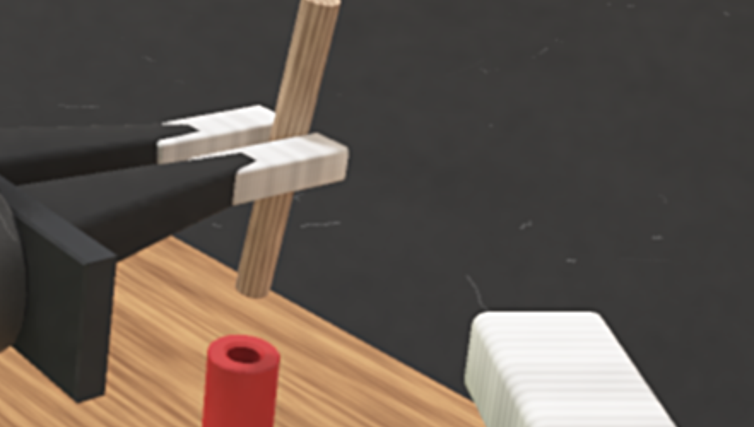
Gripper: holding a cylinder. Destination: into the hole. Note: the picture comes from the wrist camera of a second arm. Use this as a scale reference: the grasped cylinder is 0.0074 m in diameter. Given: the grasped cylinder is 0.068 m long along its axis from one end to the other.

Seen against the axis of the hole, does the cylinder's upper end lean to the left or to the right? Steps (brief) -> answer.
Tip at (251, 288)
50 mm back along its center line: (301, 82)
If it were straight, that would be at (270, 70)
The difference has a component of 31.1 px to the right
At about 5.05 px/mm, that's 31.1 / 5.05 = 6.2 mm
Its upper end leans asin(6.2 / 50) = 7° that way, so its tip points to the left
Answer: right

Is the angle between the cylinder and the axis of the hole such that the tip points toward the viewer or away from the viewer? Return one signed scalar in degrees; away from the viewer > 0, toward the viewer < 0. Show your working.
If it were straight, the cylinder would be seen about 62° from end-on
It's seen about 57° from end-on
Its upper end leans 62 - 57 = 5° toward the viewer, so its tip points away from the viewer
Answer: +5
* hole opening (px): (243, 352)
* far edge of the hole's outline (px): (244, 343)
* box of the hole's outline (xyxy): [226, 343, 261, 361]
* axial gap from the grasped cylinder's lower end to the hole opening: 16.7 mm
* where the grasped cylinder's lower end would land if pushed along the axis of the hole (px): (246, 355)
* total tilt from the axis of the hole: 8 degrees
